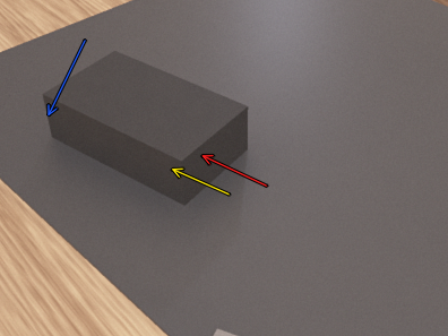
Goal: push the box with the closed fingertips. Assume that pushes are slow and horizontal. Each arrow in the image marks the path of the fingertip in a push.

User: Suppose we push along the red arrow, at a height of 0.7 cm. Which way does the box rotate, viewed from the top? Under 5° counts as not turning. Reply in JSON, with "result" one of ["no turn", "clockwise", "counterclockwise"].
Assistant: {"result": "no turn"}

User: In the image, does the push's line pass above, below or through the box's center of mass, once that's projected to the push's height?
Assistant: Through it

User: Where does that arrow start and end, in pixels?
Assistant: From (266, 185) to (203, 155)
